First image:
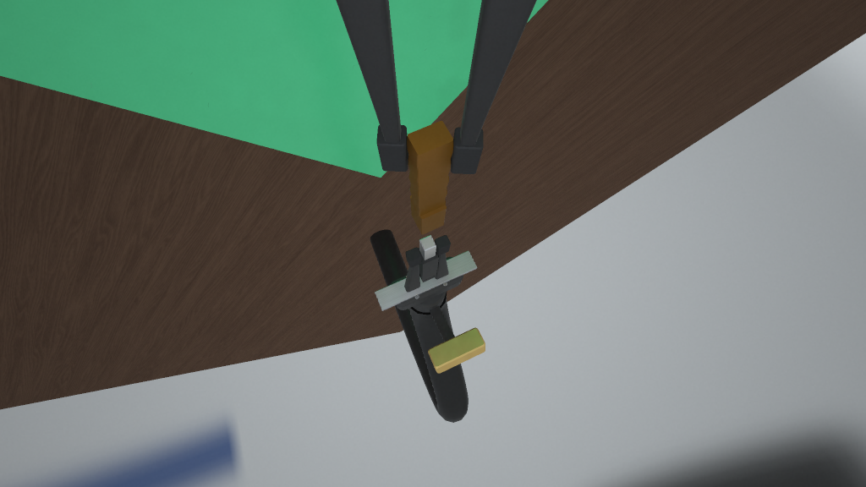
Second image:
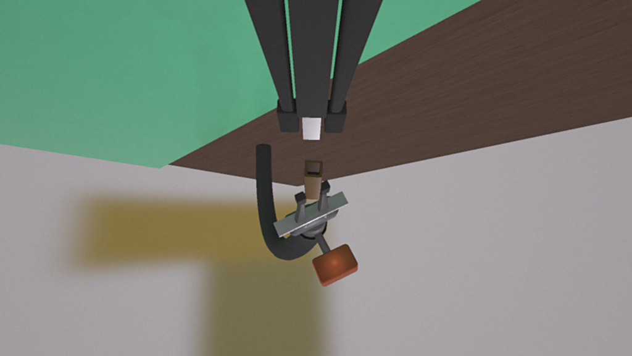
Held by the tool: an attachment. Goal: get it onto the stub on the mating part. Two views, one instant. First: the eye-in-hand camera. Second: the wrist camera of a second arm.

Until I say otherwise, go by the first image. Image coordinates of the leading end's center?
(427,219)
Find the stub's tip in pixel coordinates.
(427,242)
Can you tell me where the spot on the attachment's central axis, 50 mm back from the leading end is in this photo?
(429,179)
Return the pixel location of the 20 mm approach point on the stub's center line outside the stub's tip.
(428,233)
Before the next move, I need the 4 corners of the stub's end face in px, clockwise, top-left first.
(420,240), (430,235), (435,245), (425,249)
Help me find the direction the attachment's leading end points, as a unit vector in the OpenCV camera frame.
[-0.03, 0.30, 0.95]
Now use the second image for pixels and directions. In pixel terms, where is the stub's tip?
(311,133)
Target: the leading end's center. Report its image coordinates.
(313,168)
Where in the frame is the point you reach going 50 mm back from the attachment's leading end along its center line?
(312,186)
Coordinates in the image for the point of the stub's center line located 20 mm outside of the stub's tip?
(311,147)
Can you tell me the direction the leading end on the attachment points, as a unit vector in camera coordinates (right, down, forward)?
[0.02, -0.33, -0.94]
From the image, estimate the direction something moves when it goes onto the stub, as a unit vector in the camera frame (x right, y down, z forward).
[0.02, -0.33, -0.94]
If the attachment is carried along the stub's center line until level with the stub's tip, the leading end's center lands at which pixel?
(314,136)
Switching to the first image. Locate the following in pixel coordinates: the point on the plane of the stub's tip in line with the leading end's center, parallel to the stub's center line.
(426,246)
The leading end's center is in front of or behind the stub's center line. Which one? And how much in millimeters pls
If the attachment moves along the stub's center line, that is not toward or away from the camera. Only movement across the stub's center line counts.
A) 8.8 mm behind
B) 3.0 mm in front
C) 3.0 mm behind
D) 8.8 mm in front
B
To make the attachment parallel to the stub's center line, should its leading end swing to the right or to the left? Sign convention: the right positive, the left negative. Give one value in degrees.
0
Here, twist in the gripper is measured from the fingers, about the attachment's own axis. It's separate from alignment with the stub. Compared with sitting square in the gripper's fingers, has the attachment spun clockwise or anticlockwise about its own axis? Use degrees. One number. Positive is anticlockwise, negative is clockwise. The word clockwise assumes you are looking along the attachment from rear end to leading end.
28
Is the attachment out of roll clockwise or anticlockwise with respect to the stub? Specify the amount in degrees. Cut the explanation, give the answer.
Anticlockwise, 2°
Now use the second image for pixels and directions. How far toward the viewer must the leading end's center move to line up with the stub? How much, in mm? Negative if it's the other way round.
-2.4
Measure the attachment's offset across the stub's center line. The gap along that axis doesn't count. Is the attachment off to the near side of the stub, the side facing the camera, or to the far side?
near
